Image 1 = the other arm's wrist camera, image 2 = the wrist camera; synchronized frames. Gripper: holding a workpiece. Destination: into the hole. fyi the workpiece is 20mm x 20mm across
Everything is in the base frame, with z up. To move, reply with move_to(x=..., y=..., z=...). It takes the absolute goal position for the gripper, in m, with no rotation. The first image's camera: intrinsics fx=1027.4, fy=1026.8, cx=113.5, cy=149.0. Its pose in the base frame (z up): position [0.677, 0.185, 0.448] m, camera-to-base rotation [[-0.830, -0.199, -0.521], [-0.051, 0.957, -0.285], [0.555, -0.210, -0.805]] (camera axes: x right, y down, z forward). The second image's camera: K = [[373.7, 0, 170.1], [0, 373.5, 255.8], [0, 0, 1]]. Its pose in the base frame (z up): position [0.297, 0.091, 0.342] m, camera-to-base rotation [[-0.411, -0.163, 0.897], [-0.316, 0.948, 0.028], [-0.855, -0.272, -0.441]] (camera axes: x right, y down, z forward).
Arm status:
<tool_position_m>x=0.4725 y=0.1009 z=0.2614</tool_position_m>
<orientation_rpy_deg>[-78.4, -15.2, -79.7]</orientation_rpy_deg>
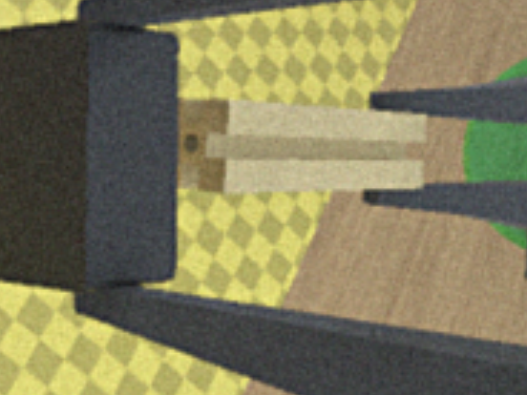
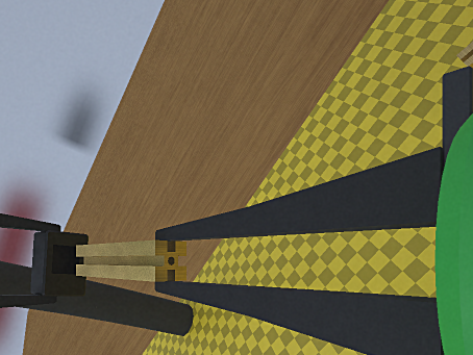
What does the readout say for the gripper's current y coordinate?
0.1009 m
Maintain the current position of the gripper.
move_to(x=0.4725, y=0.1009, z=0.2614)
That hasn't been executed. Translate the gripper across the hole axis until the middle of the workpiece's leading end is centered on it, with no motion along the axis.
move_to(x=0.4714, y=0.1016, z=0.2662)
